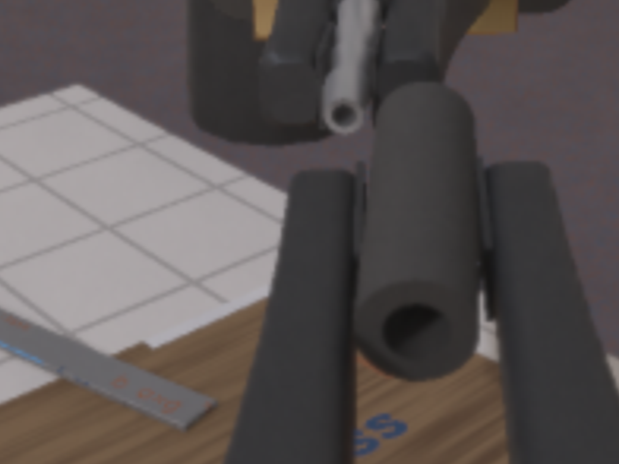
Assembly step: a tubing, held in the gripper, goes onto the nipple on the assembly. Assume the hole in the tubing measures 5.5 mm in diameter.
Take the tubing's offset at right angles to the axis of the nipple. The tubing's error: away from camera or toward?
Toward the camera.
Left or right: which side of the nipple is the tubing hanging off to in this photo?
right
